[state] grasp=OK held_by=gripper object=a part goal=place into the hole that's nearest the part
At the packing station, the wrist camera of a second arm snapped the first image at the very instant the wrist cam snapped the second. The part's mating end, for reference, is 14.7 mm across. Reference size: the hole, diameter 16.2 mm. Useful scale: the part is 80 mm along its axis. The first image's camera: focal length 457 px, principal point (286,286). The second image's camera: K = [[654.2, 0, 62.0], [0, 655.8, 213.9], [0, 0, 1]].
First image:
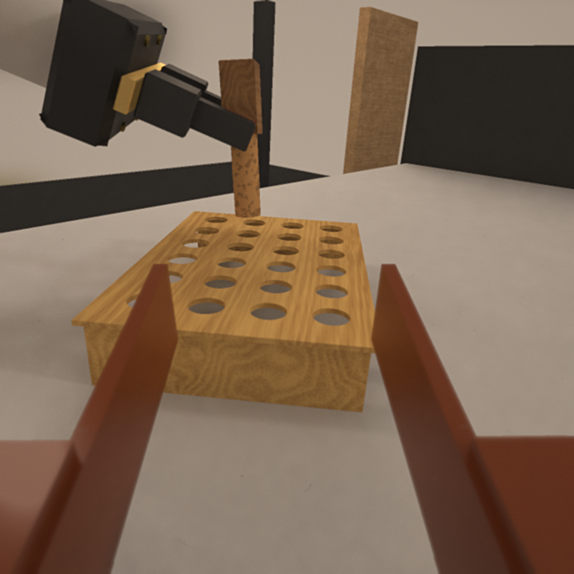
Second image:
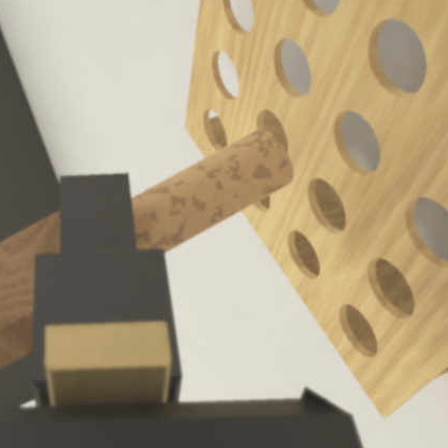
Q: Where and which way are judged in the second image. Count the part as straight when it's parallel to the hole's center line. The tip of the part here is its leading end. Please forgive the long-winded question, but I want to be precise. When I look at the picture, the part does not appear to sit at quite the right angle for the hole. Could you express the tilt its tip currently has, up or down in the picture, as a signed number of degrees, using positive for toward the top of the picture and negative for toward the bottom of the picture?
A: +7°
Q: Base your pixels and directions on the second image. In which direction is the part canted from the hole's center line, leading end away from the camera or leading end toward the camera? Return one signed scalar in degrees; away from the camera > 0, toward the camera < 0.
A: -2
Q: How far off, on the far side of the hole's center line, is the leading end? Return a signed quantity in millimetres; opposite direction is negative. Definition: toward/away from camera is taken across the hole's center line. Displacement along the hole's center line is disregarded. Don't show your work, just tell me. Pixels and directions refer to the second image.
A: 1.4
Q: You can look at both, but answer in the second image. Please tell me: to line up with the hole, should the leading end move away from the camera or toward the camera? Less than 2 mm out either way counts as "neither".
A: neither
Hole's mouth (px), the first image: (240,246)
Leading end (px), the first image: (248,215)
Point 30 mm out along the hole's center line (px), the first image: (241,196)
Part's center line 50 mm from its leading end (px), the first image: (242,123)
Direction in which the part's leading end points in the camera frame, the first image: [0.03, 0.95, 0.31]
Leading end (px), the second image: (273,156)
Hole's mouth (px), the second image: (355,143)
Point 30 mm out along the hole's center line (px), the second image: (243,187)
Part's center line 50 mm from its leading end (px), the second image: (87,258)
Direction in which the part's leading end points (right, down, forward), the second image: [0.88, -0.47, 0.12]
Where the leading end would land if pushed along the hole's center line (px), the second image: (345,128)
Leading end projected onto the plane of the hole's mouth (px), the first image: (247,247)
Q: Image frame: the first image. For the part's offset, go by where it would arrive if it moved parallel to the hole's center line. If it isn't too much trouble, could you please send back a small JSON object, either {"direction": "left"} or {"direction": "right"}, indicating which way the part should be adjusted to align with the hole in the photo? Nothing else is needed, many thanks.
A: {"direction": "left"}
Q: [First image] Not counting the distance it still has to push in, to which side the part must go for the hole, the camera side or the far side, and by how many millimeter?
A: To the far side, 1.5 mm.
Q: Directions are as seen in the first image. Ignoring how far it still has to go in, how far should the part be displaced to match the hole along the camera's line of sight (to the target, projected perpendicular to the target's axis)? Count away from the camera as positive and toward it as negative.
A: +1.5 mm
